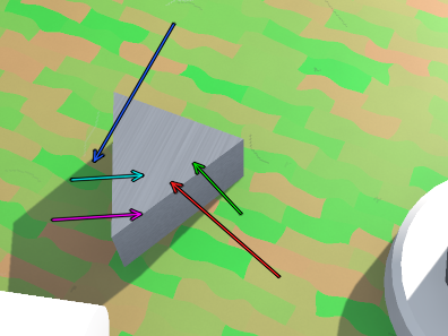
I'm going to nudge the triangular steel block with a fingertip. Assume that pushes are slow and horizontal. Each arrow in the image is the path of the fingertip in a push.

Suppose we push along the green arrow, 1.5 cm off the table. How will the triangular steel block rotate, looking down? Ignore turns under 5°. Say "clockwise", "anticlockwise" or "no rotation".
anticlockwise
